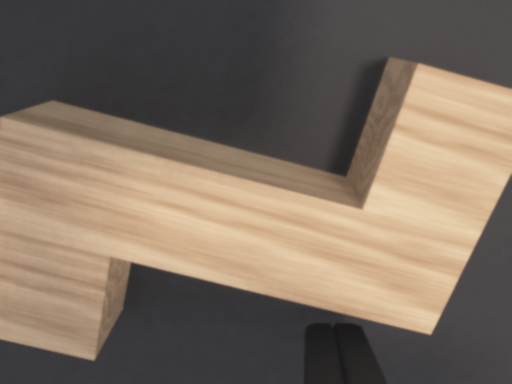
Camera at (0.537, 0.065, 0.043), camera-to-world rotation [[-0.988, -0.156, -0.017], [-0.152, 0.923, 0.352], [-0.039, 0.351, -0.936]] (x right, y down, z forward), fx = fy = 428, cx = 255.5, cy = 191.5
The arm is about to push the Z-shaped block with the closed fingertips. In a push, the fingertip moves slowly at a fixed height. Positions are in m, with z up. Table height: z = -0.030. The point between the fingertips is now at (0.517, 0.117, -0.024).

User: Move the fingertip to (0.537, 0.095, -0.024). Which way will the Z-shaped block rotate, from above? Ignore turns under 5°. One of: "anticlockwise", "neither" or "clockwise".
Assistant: anticlockwise

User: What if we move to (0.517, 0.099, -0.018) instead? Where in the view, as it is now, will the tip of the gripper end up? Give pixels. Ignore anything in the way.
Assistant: (361, 273)

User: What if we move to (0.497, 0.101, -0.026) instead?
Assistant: (453, 273)
